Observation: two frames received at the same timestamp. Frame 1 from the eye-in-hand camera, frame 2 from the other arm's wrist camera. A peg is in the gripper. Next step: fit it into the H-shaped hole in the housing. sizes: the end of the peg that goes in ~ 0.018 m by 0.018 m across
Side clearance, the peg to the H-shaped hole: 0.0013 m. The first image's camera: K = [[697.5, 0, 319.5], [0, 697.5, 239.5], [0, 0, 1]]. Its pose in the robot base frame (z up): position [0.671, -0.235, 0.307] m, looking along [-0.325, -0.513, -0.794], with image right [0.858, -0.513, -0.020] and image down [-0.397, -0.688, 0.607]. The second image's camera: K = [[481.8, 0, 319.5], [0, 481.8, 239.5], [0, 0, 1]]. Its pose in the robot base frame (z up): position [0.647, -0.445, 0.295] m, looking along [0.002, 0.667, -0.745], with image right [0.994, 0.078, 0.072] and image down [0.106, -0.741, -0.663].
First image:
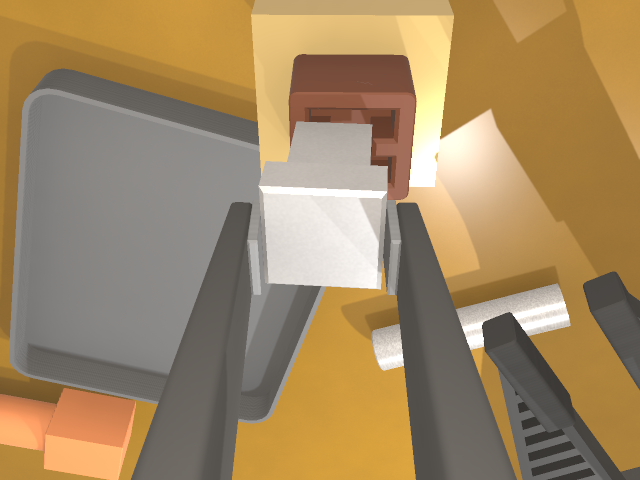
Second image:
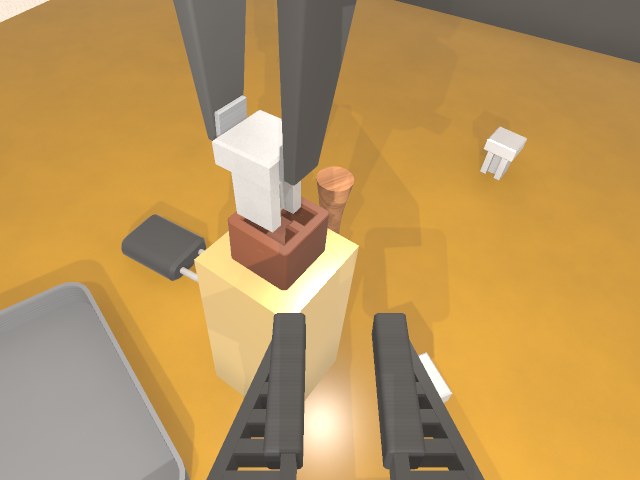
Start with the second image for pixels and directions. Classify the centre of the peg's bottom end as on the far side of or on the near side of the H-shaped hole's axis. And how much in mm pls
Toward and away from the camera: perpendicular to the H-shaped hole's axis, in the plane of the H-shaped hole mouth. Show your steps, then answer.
The second image: leading end at [269, 211], H-shaped hole at [279, 215]
The first image: leading end at [334, 154], H-shaped hole at [351, 149]
Let g be the gap along the axis, d the offset away from the second image's camera, and s the offset to the right in the second image
s ≈ -3.9 mm
In the second image it looks 1.8 mm out along the axis: 0.7 g + 0.71 d + 0.01 s = 1.8
In the first image it looks 1.0 mm out along the axis: 0.5 g - 0.7 d - 0.51 s = 1.0
Solving: g = 0.7 mm, d = 1.9 mm
Answer: 1.9 mm to the far side
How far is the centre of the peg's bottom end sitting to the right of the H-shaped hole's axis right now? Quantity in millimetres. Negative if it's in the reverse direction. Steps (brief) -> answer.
Leading end at [269, 211], H-shaped hole at [279, 215]
Gap along the axis ≈ 0.7 mm
Pushed straight in, it lands at [269, 212]
Its miss has a component of 9.9 px left
Scale that way ≈ 2.52 px/mm
Offset = 9.9 / 2.52 = 3.9 mm
Answer: -3.9
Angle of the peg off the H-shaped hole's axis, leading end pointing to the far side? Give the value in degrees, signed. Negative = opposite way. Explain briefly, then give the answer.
Leading end at [269, 211]
30 mm back along its center line: [264, 148]
If it were straight, that would be at [268, 150]
The difference has a component of 2.2 px to the far side
At about 1.77 px/mm, that's 2.2 / 1.77 = 1.2 mm
Its tail end leans asin(1.2 / 30) = 2° that way, so its leading end points to the near side
Answer: -2
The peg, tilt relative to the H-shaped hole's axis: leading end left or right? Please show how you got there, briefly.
Leading end at [269, 211]
30 mm back along its center line: [264, 148]
If it were straight, that would be at [268, 150]
The difference has a component of 4.2 px left
At about 2.86 px/mm, that's 4.2 / 2.86 = 1.5 mm
Its tail end leans asin(1.5 / 30) = 3° that way, so its leading end points right
Answer: Right
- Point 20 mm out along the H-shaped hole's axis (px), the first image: [352, 194]
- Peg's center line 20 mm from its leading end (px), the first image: [327, 200]
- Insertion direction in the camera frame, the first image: [0.02, -0.61, 0.79]
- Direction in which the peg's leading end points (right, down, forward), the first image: [0.08, -0.60, 0.79]
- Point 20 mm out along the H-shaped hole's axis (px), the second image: [279, 177]
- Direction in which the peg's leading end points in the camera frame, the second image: [-0.02, 0.69, 0.72]
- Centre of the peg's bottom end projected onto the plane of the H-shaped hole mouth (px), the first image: [334, 153]
